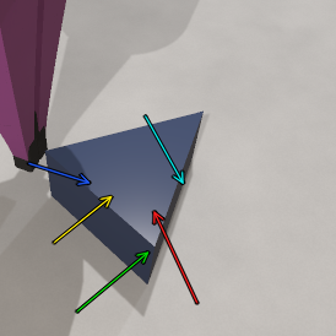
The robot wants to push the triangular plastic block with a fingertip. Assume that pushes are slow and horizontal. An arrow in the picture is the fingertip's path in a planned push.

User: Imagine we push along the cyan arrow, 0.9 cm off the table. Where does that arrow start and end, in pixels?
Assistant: From [145, 116] to [182, 182]

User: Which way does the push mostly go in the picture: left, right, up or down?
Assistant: down

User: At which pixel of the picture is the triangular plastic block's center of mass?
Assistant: [133, 187]

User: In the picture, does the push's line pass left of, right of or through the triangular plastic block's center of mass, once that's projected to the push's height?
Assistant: Right of it

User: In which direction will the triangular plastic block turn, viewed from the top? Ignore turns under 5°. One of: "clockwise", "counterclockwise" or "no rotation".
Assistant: clockwise
